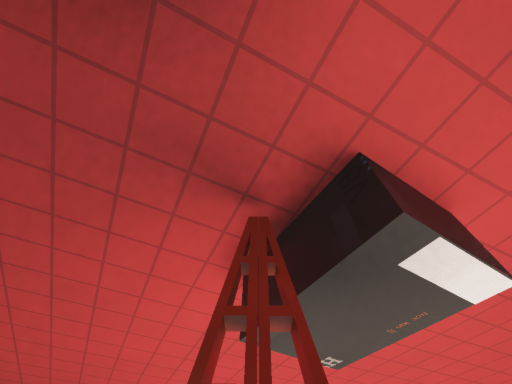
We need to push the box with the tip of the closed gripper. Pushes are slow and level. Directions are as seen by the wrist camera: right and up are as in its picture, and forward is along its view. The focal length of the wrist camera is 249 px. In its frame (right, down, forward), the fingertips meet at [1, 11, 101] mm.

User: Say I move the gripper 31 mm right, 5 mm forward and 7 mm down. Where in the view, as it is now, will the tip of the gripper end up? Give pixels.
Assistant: [331, 235]

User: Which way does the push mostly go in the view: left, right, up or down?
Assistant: right

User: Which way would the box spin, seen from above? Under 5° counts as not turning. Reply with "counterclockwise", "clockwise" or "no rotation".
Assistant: clockwise
